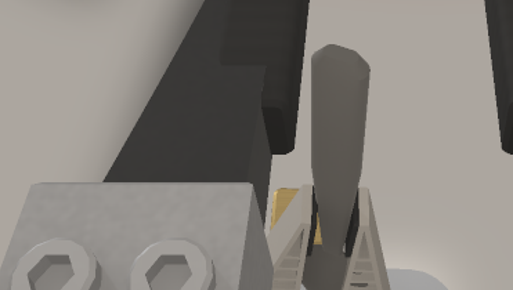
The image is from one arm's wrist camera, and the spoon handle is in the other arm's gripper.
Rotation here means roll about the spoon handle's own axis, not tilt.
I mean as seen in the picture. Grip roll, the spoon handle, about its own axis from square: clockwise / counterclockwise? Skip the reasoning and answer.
Clockwise
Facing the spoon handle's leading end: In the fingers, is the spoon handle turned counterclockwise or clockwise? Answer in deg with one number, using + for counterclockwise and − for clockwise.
-22
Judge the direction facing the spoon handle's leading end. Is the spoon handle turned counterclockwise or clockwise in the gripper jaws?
Clockwise
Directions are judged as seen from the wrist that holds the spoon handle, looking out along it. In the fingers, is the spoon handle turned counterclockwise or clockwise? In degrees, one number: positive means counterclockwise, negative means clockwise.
22
